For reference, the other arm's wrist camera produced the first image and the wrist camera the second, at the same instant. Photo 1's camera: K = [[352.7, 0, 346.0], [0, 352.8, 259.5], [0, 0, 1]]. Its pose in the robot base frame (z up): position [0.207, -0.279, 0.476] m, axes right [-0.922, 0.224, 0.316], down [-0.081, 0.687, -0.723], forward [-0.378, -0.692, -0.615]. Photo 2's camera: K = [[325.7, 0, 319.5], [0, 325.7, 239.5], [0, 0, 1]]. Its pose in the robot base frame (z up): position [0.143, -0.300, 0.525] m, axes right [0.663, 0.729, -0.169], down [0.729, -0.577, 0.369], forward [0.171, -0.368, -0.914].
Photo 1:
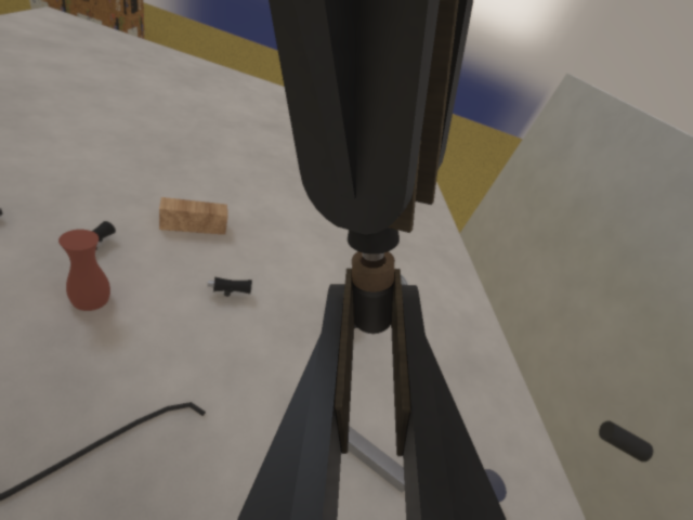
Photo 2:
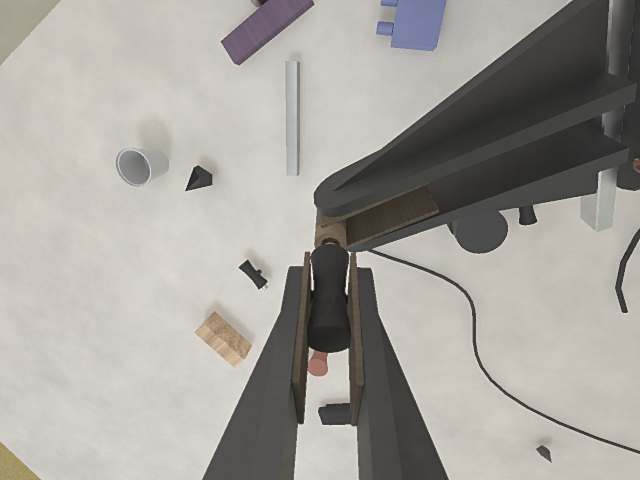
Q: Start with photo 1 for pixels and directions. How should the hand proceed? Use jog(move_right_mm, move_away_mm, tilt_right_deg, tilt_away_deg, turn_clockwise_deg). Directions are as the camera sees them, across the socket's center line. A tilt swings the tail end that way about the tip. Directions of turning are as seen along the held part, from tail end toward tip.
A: jog(0.0, 0.0, 0, 0, 0)
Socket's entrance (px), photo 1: [373, 260]
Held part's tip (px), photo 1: [373, 254]
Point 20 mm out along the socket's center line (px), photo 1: [373, 188]
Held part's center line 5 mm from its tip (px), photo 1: [373, 238]
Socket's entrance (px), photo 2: [330, 244]
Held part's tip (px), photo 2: [330, 248]
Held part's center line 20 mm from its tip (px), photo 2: [329, 294]
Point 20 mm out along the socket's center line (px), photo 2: [329, 289]
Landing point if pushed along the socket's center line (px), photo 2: [330, 244]
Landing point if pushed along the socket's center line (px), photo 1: [373, 260]
